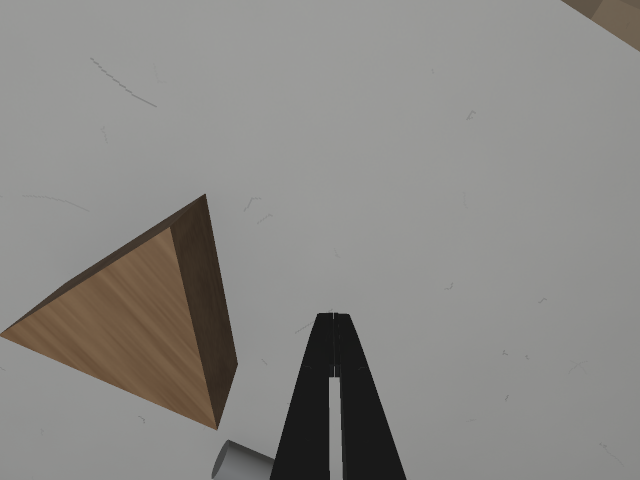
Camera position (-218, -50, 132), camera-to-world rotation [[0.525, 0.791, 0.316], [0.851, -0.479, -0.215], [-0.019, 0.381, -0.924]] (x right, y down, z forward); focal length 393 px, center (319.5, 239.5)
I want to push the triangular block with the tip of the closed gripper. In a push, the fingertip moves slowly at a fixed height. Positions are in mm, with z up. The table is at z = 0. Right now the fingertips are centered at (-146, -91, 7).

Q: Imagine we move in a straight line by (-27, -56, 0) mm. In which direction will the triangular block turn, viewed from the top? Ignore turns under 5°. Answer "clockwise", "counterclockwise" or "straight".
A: clockwise

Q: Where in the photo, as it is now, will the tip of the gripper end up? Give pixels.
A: (171, 330)

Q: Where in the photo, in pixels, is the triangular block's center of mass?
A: (152, 309)

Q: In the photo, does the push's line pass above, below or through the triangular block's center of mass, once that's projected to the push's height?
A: Below it

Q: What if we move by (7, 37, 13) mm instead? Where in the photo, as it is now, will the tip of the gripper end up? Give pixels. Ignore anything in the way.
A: (442, 305)

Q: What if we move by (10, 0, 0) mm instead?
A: (347, 337)
